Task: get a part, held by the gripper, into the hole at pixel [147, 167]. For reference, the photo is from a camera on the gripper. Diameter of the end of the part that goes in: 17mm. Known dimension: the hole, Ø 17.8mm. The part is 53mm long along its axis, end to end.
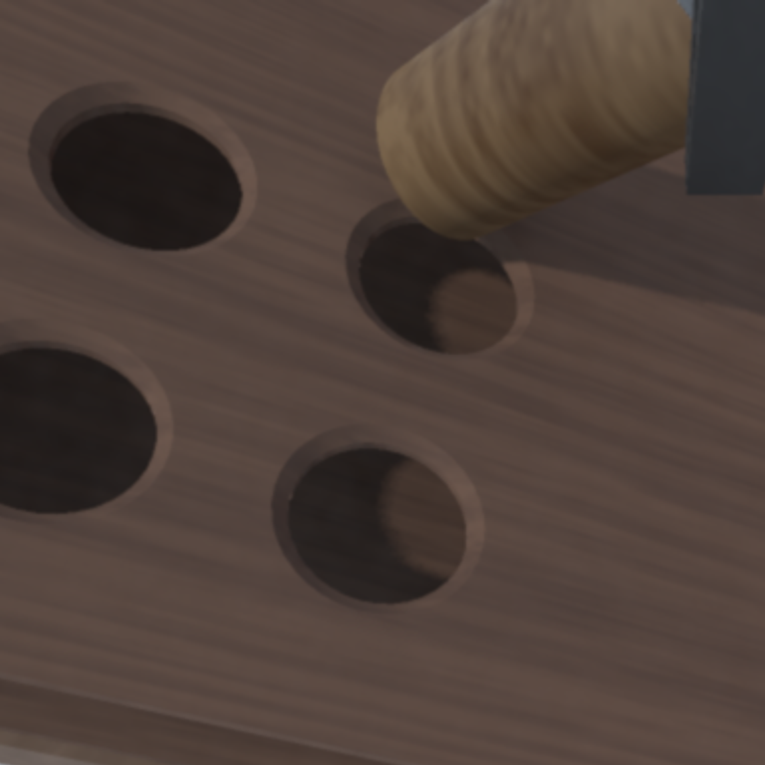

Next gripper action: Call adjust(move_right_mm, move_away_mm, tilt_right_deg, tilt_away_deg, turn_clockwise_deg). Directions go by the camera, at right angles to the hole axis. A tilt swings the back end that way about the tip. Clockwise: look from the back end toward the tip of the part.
adjust(-28.8, -5.2, -24, 22, 0)

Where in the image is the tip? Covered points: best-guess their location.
[438, 158]

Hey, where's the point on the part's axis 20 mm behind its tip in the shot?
[554, 92]

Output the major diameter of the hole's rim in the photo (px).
201

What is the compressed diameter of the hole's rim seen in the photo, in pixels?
142

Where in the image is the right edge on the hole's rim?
[242, 186]

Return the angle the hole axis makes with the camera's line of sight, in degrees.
43

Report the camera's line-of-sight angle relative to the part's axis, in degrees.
39

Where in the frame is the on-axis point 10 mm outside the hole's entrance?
[131, 79]

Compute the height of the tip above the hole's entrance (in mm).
3.6

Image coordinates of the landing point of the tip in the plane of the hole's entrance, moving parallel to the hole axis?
[433, 184]

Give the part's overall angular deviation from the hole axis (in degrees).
32
